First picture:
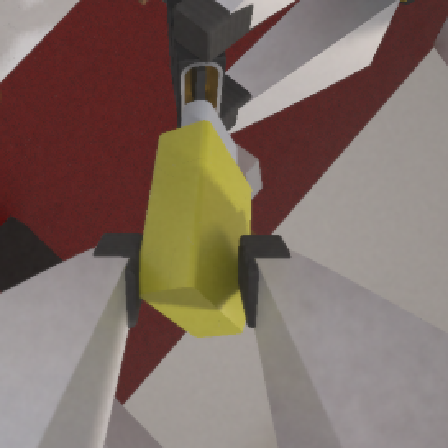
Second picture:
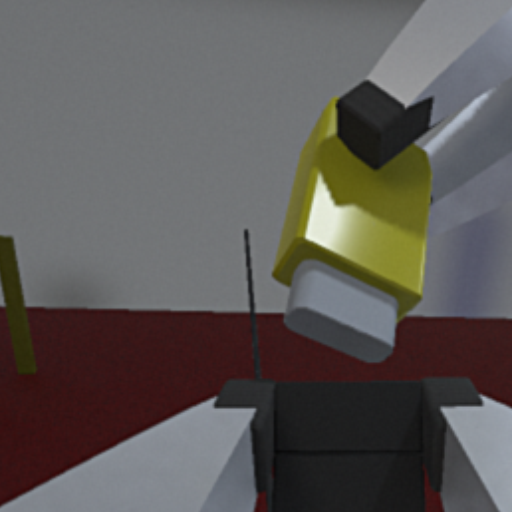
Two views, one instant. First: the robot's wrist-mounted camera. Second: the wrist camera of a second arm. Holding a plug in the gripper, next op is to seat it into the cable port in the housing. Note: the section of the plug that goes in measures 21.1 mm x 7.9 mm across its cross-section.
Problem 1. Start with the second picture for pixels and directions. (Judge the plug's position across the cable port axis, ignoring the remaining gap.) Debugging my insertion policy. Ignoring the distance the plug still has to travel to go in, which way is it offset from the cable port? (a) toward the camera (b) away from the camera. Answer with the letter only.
a

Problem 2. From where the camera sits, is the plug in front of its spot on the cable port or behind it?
in front

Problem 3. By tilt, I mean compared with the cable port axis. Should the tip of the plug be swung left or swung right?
It should be swung right.

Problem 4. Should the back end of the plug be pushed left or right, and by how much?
Left, 7°

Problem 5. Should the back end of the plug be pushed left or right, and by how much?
Left, 7°

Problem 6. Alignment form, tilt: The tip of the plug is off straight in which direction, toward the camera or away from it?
The tip is off straight by 13° toward the camera.

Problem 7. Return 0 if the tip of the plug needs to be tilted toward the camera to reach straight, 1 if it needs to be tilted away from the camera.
1

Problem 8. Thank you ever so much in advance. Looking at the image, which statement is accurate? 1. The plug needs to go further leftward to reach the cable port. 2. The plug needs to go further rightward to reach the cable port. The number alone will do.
2

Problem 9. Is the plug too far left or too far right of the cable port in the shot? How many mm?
Left, 1.5 mm
